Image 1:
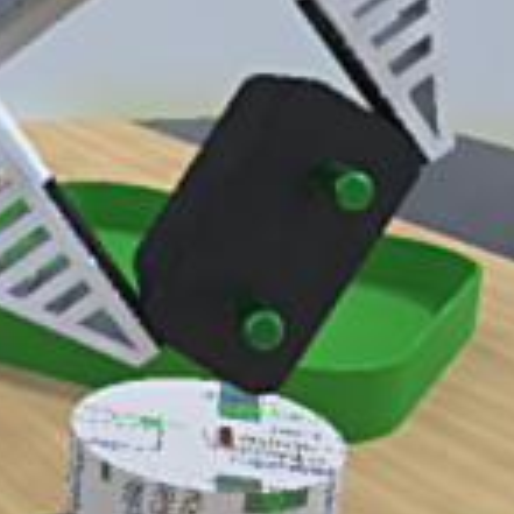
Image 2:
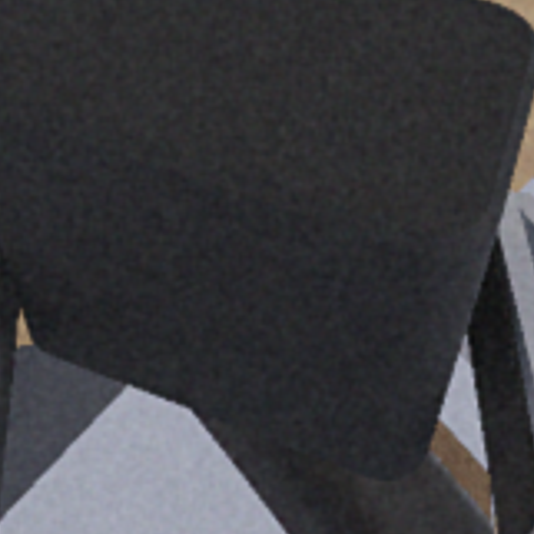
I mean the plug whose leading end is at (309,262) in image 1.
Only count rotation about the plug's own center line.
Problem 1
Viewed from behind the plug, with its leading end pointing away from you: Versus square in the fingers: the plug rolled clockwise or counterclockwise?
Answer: clockwise
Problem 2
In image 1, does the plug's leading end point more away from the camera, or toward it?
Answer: toward
